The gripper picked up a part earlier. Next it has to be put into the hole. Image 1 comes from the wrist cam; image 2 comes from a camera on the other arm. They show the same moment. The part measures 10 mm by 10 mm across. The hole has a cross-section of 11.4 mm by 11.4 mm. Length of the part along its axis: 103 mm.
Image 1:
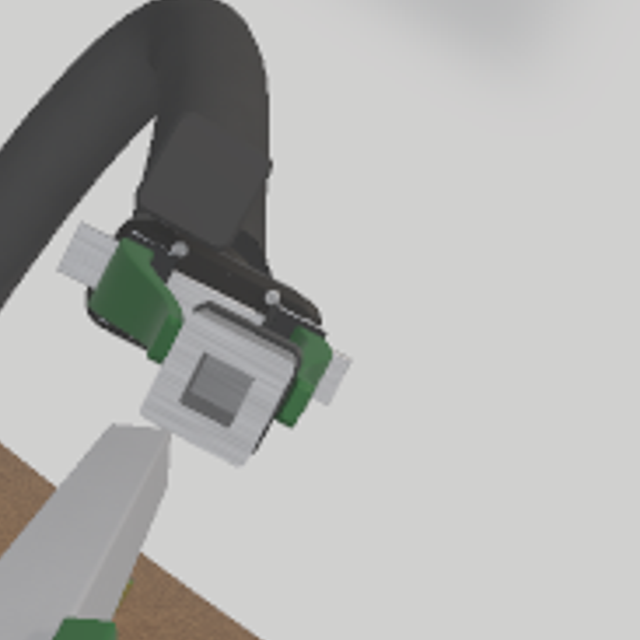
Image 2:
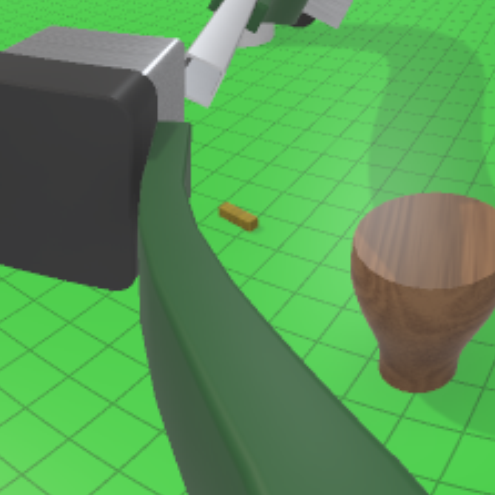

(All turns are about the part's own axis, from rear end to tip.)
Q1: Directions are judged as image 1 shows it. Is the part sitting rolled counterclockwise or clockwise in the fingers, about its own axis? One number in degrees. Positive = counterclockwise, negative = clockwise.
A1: -3
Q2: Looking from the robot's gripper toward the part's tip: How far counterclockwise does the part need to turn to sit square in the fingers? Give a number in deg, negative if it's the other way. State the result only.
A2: 3
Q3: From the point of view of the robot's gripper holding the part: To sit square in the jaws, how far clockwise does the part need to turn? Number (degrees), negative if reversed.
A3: -3
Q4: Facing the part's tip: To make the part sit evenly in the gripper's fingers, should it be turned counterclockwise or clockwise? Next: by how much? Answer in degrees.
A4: clockwise, 3°
